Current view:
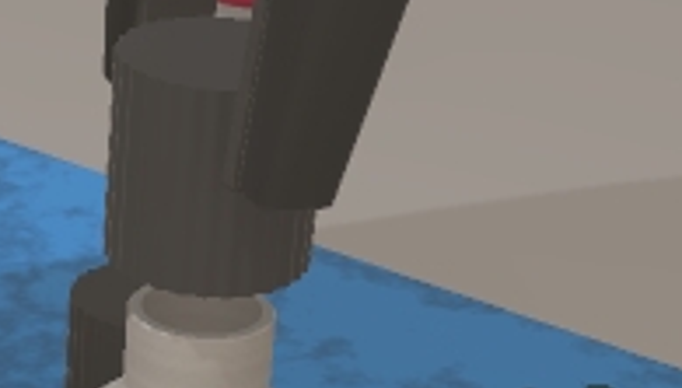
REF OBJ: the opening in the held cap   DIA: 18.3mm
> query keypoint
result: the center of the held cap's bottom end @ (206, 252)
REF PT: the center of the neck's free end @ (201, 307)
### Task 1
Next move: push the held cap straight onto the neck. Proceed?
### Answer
Yes. It's lined up and straight, so push it straight on.
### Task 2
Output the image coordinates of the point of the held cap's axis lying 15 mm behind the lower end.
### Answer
(216, 129)
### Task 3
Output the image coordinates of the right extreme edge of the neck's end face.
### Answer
(276, 312)
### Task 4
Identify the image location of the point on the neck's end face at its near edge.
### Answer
(199, 339)
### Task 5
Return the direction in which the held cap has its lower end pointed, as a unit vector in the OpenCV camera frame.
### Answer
[-0.05, 0.89, 0.45]
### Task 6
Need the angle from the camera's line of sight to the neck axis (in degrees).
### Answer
65
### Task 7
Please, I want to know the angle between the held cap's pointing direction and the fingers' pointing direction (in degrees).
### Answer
6
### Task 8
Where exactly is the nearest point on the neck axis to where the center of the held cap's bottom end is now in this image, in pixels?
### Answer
(205, 253)
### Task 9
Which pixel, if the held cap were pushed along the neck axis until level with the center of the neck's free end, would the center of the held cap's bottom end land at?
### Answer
(202, 305)
